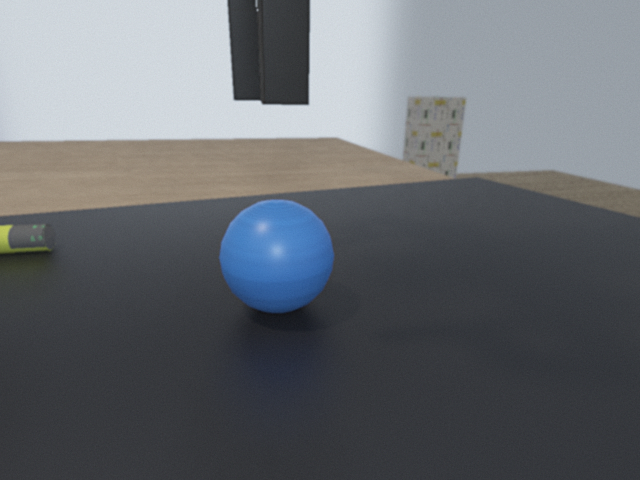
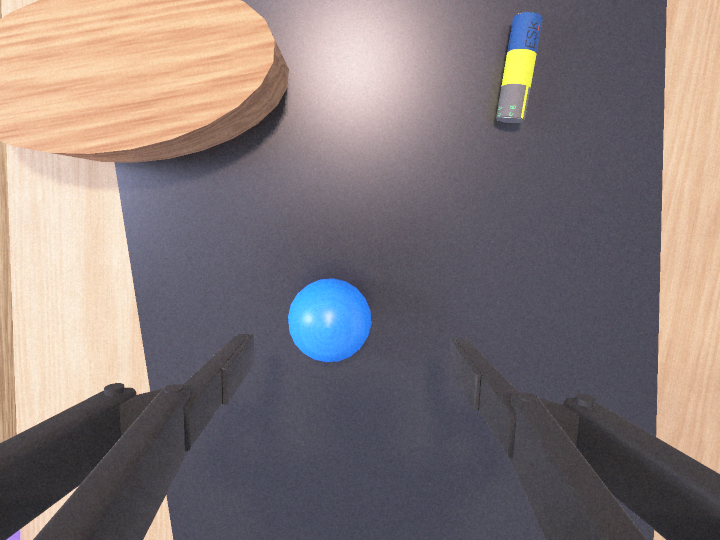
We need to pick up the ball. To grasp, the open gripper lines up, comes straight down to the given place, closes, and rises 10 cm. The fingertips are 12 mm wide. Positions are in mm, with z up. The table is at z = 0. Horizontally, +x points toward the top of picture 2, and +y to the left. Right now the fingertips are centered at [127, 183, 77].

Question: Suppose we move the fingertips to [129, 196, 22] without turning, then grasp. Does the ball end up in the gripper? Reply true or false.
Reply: true

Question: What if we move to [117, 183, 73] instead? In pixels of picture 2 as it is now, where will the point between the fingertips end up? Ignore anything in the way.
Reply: [352, 371]

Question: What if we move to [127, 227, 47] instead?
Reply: [259, 329]

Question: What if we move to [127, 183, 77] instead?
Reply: [352, 351]

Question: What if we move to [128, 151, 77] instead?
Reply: [433, 348]

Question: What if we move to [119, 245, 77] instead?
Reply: [196, 369]

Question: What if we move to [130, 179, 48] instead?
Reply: [361, 323]

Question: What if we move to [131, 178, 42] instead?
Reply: [365, 319]
